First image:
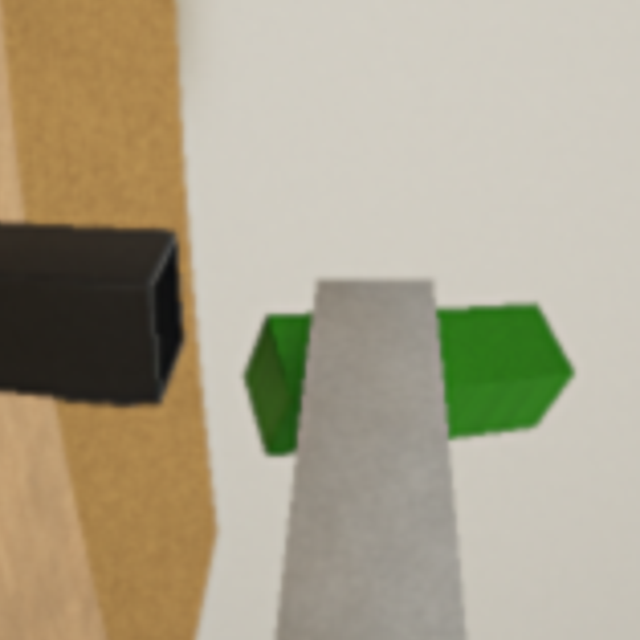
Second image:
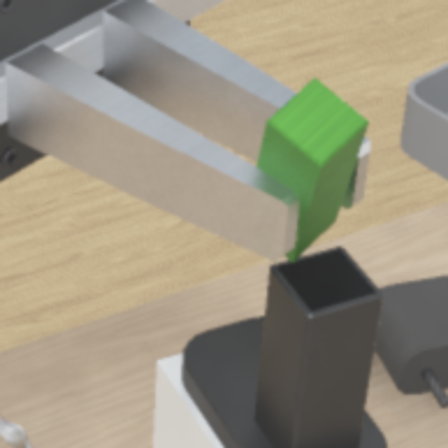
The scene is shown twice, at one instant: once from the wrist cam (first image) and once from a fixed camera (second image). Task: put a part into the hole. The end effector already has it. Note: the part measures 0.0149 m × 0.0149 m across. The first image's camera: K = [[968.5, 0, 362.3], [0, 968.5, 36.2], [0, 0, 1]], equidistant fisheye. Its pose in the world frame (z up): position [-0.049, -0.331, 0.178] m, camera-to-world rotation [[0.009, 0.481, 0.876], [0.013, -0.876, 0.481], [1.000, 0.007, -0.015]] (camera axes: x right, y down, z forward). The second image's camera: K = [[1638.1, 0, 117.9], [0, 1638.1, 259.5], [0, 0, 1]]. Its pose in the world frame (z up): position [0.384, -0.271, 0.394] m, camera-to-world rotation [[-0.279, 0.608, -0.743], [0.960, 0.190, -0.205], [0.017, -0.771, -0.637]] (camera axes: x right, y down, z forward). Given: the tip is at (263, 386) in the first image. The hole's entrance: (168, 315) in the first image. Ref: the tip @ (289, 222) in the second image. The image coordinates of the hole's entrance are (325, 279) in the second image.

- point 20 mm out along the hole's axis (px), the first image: (304, 320)
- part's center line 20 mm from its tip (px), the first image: (390, 379)
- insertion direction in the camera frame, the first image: [-1.00, -0.01, 0.01]
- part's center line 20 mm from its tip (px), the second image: (301, 182)
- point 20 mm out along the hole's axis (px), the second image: (334, 212)
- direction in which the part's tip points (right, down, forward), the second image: [-0.03, 0.42, 0.91]
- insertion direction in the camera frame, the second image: [-0.02, 0.77, 0.64]
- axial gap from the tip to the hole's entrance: 14.5 mm
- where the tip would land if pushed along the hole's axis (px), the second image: (284, 270)
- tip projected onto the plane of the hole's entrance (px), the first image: (163, 381)
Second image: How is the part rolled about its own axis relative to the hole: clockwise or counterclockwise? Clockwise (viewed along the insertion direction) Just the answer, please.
counterclockwise
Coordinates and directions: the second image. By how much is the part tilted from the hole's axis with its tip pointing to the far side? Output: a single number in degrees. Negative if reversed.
25
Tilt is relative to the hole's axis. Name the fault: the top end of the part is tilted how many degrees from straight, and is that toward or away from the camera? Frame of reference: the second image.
25 degrees toward the camera
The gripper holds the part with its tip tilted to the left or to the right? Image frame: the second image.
The tip is tilted to the left.
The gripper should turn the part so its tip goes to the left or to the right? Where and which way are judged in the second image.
So the tip goes to the right.
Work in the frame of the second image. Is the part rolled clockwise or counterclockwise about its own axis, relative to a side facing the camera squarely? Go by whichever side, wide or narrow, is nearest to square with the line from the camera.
clockwise
